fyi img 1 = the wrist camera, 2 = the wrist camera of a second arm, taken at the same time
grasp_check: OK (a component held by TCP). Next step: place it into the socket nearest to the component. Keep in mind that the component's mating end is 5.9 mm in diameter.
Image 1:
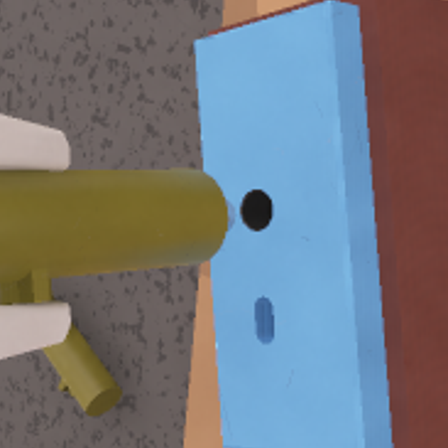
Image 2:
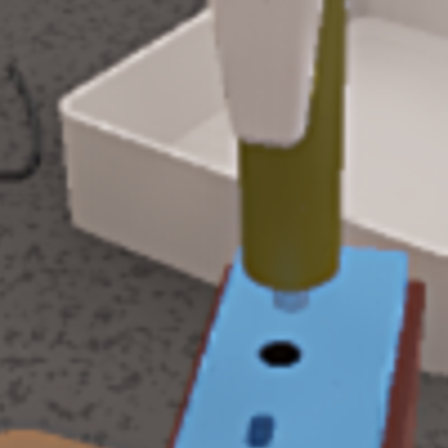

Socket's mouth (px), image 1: [256, 210]
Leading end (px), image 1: [222, 215]
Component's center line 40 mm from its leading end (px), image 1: [34, 224]
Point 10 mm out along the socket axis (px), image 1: [218, 210]
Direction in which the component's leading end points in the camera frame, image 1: [0.76, -0.05, 0.65]
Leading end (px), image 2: [291, 301]
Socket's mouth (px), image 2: [280, 353]
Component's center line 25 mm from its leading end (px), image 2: [290, 163]
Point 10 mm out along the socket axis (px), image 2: [280, 303]
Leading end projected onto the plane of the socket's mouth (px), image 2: [290, 358]
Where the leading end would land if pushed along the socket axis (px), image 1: [265, 215]
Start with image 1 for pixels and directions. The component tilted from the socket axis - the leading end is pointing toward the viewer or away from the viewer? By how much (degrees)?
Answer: Away, 0.1 deg
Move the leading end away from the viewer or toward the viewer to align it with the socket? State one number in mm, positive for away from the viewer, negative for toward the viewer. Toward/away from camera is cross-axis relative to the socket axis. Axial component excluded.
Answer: 2
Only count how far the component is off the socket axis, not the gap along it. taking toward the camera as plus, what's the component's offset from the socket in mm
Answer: +2 mm
